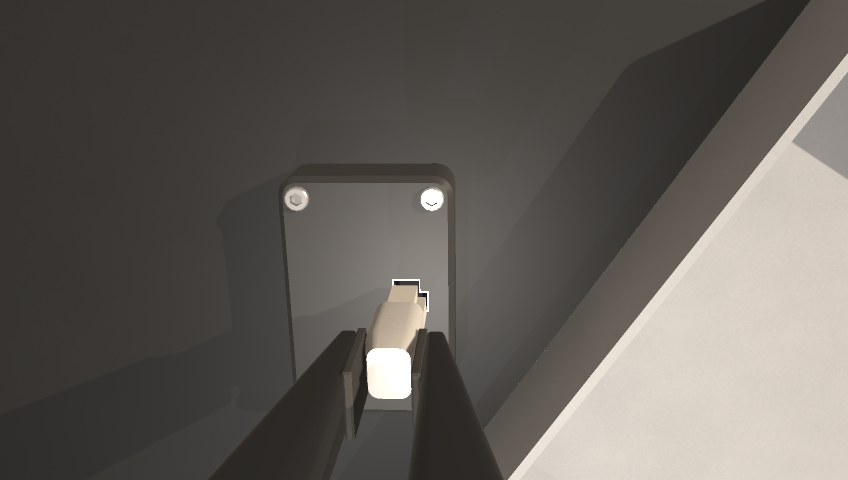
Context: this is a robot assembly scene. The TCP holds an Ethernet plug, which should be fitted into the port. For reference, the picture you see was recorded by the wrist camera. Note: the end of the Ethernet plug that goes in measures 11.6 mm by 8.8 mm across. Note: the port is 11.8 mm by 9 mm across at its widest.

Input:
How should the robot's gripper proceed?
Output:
It's lined up and straight, so guide it straight in.
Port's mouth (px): (406, 301)
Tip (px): (405, 305)
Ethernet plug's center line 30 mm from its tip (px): (393, 357)
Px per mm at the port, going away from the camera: 3.4
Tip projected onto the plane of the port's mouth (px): (406, 300)
